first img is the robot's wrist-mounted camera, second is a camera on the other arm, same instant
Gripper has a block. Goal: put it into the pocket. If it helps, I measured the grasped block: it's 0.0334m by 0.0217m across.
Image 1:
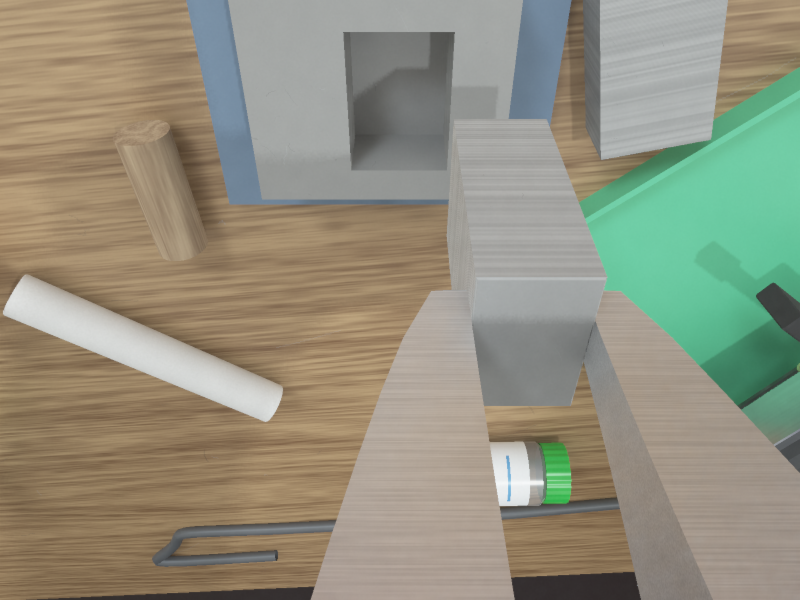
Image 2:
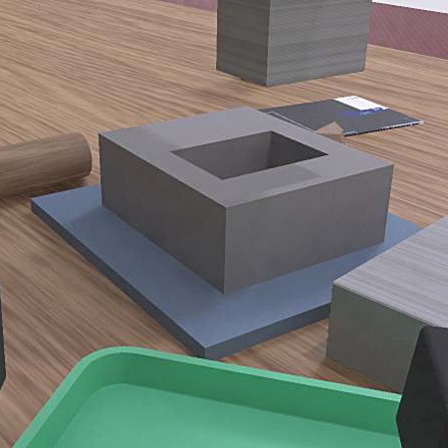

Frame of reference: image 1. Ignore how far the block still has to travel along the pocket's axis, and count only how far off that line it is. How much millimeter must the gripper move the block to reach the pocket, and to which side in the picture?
22.7 mm to the left
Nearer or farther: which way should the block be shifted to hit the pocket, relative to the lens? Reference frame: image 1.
Nearer
